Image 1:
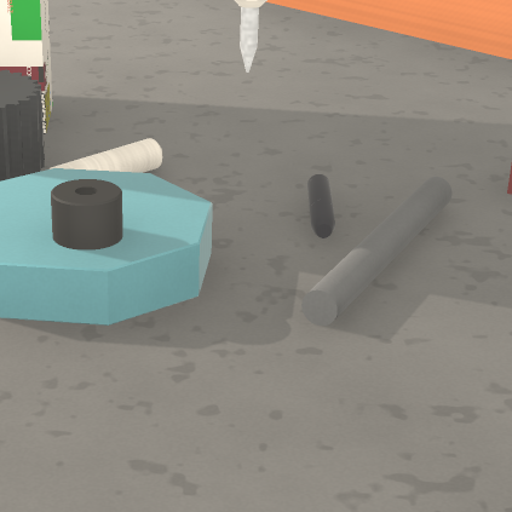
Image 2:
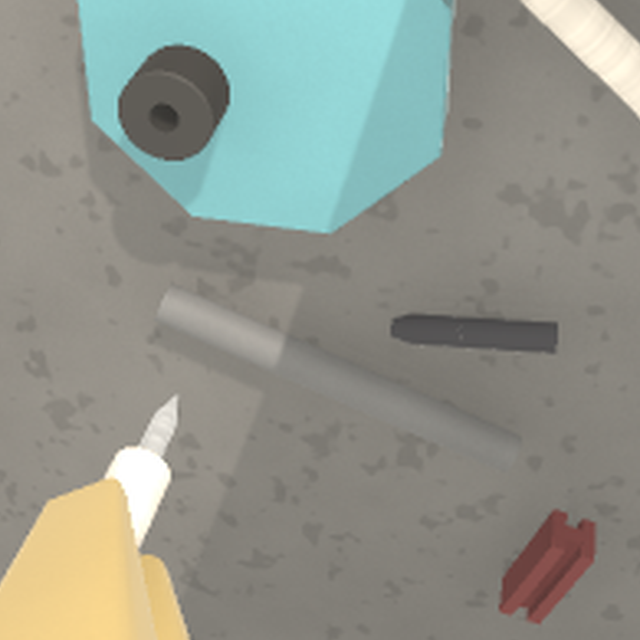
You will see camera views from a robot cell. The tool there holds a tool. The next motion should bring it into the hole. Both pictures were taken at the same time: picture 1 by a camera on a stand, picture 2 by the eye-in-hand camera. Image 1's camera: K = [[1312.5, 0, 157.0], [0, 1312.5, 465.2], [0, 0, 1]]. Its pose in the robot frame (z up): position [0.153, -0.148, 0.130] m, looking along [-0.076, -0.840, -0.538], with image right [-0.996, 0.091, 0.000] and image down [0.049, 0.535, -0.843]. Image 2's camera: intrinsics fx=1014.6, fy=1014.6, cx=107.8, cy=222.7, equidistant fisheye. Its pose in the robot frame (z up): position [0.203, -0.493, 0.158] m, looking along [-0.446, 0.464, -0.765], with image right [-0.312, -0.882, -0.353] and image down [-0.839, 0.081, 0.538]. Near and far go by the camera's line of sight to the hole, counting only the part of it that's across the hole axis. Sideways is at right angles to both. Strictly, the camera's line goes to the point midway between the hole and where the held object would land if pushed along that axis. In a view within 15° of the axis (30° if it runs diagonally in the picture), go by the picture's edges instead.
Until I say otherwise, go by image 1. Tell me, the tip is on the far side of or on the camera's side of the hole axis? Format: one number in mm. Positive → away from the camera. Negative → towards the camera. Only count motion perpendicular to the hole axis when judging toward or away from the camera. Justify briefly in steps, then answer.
Image 1: tip at (247, 72), hole at (86, 190)
Image 2: tip at (176, 396), hole at (164, 118)
Let g be the gap along the axis, d the offset away from image 1's camera, and s the offset to the right in image 1
s ≈ 35.2 mm
In image 1 it looks 24.2 mm out along the axis: 0.94 g + 0.35 d - 0.02 s = 24.2
In image 2 it looks 34.3 mm out along the axis: 0.55 g - 0.56 d + 0.62 s = 34.3
Solving: g = 25.5 mm, d = 2.7 mm
=> 2.7
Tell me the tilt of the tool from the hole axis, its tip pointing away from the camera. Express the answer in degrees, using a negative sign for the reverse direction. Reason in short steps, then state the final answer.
Tip at (247, 72)
10 mm back along its center line: (249, 24)
If it were straight, that would be at (249, 24)
The difference has a component of 0.0 px towards the camera
At about 1.23 px/mm, that's 0.0 / 1.23 = 0.0 mm
Its rear end leans asin(0.0 / 10) = 0° that way
=> 0
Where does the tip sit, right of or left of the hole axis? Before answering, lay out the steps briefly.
Tip at (247, 72), hole at (86, 190)
Gap along the axis ≈ 25.5 mm
Pushed straight in, it lands at (243, 186)
Its miss has a component of 157.0 px right
Scale that way ≈ 4.46 px/mm
Offset = 157.0 / 4.46 = 35.2 mm
=> right
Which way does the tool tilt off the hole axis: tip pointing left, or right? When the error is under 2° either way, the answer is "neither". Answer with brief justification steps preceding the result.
Tip at (247, 72)
10 mm back along its center line: (249, 24)
If it were straight, that would be at (249, 24)
The difference has a component of 0.1 px right
At about 4.75 px/mm, that's 0.1 / 4.75 = 0.0 mm
Its rear end leans asin(0.0 / 10) = 0° that way
=> neither
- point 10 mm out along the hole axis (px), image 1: (85, 147)
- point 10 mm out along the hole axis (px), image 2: (143, 148)
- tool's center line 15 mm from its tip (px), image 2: (144, 464)
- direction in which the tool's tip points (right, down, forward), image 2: [0.36, -0.54, 0.76]
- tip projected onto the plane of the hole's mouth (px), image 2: (221, 298)
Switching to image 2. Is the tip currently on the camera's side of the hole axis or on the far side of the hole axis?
far side
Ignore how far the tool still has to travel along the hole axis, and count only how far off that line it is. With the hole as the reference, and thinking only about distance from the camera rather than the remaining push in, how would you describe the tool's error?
Further from the camera than the target
